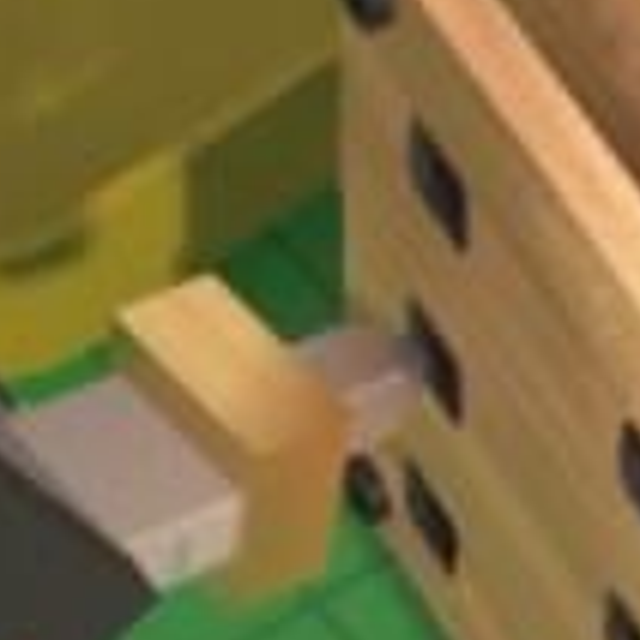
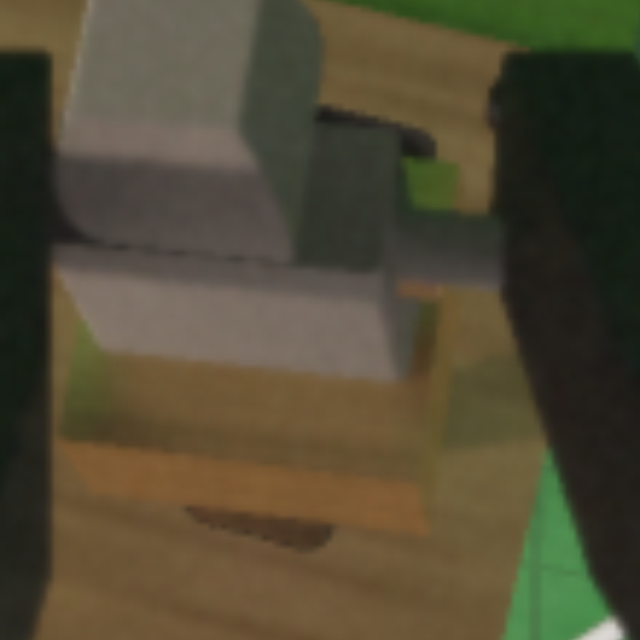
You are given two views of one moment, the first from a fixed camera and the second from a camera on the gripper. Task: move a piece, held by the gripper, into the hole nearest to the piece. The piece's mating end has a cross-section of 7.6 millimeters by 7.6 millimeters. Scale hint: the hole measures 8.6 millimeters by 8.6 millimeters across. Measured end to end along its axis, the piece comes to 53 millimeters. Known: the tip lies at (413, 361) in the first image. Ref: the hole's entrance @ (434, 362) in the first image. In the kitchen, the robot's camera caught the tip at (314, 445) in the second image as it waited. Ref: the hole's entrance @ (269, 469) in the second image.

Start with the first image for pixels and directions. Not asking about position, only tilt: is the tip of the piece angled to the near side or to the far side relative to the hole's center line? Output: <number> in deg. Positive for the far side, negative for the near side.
15
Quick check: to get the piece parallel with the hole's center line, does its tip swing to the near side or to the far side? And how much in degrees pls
Near side, 15°
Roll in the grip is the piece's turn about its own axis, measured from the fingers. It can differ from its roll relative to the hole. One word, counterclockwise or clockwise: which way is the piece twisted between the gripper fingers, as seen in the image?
clockwise
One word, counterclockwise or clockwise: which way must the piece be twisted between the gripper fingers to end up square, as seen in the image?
counterclockwise
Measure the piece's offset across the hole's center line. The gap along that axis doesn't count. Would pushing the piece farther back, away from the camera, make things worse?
Yes
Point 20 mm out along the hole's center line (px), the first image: (210, 457)
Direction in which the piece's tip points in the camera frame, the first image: [0.78, -0.35, 0.51]
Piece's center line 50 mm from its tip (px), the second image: (177, 80)
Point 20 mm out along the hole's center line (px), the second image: (294, 294)
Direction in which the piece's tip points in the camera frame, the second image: [0.20, 0.43, 0.88]
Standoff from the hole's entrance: 1 mm
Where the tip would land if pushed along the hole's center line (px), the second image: (313, 450)
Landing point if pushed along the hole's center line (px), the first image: (421, 357)
